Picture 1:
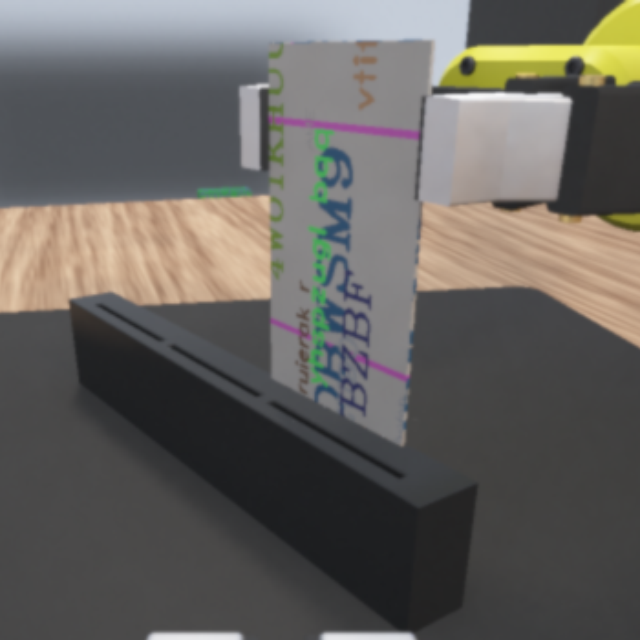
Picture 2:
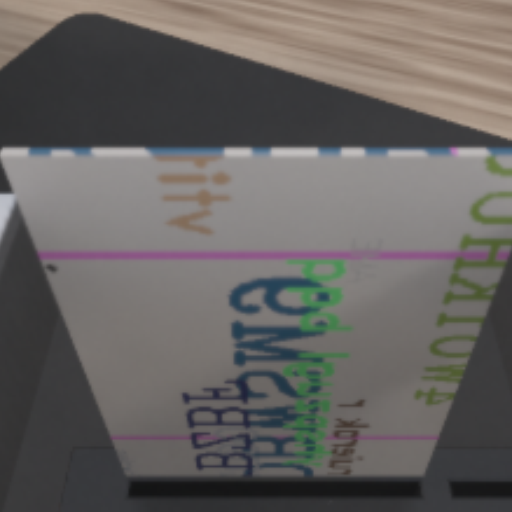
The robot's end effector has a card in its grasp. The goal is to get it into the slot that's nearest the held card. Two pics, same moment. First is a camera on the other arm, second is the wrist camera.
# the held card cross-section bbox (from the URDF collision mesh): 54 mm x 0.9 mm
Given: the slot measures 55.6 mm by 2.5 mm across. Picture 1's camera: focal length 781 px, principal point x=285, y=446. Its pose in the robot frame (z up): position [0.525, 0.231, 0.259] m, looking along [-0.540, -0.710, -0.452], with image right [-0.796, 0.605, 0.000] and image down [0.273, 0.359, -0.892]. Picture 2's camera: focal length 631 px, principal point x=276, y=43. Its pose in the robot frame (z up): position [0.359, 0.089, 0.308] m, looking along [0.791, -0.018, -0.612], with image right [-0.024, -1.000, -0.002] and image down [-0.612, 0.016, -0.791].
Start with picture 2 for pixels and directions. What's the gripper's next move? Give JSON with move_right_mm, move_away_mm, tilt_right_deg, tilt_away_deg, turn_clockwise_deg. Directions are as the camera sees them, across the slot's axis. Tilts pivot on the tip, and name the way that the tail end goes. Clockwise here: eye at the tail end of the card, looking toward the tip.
{"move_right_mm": 0.0, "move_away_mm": 0.0, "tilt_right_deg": 0, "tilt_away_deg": 0, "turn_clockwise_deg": 0}
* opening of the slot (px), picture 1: x=330, y=435
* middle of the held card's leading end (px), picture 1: x=331, y=409
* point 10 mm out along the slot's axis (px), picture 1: x=331, y=401
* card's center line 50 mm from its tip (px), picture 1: x=337, y=214
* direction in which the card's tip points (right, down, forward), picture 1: [0.00, 0.89, 0.45]
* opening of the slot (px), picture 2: x=274, y=488
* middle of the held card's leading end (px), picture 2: x=274, y=473
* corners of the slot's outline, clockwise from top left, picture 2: x=129, y=481, x=419, y=480, x=422, y=495, x=127, y=496
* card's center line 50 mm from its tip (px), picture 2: x=274, y=334
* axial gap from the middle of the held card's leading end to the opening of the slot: 0.76 cm
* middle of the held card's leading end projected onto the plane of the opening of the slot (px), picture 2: x=274, y=488
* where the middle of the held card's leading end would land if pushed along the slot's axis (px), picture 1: x=330, y=435
